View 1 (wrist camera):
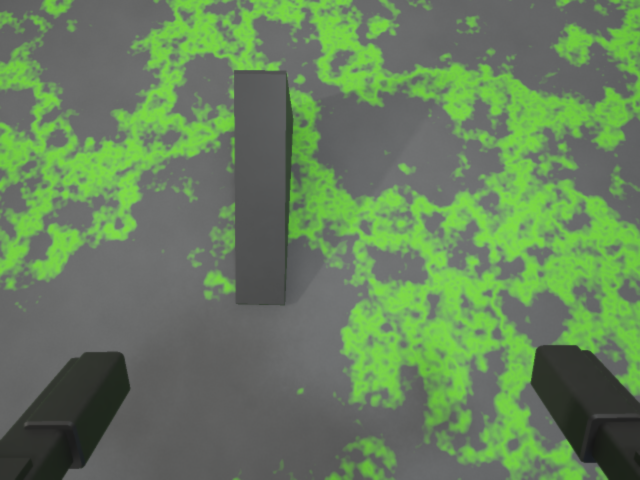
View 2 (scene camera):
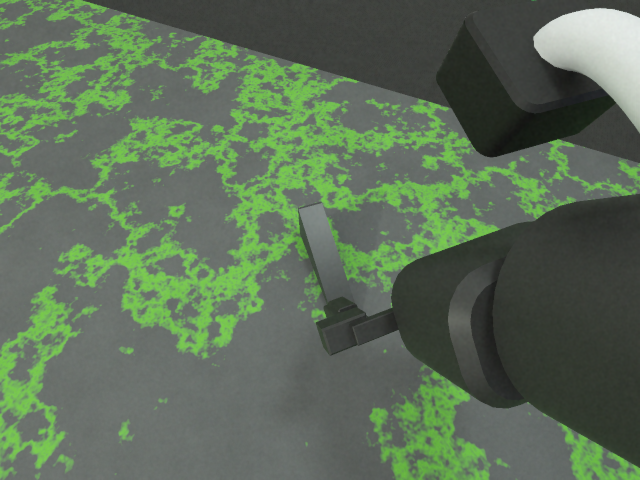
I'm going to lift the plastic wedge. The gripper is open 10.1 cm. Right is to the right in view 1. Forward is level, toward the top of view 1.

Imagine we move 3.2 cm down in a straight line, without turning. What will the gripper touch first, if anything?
Nothing
